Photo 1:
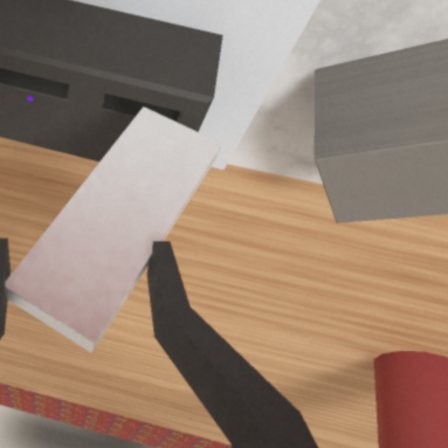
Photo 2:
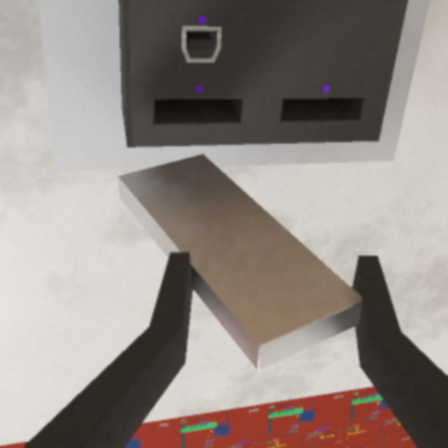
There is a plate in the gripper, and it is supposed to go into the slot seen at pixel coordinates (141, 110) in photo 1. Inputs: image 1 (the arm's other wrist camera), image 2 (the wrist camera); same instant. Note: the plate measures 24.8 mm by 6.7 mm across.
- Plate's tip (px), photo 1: (179, 132)
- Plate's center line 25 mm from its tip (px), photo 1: (138, 190)
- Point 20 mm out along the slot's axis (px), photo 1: (129, 158)
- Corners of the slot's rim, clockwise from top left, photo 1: (104, 94), (182, 112), (176, 126), (101, 108)
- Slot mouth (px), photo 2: (198, 111)
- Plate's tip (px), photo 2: (162, 174)
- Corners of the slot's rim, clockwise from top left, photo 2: (154, 100), (242, 99), (241, 122), (154, 123)
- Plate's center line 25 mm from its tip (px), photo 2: (206, 221)
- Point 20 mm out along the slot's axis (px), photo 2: (210, 142)
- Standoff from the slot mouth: 15 mm
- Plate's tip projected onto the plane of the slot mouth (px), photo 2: (156, 149)
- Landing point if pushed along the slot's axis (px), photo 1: (186, 94)
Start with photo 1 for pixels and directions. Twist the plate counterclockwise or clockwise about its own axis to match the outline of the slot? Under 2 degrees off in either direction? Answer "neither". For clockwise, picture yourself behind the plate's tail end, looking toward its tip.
Clockwise
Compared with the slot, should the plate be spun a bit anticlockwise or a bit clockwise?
clockwise
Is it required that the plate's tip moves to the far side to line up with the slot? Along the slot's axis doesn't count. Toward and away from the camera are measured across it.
Yes
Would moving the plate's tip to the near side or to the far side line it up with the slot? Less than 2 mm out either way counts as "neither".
Far side
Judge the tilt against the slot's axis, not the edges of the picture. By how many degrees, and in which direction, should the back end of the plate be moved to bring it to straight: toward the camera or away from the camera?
2°, away from the camera
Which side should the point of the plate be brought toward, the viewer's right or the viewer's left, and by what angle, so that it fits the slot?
The viewer's left, 19°
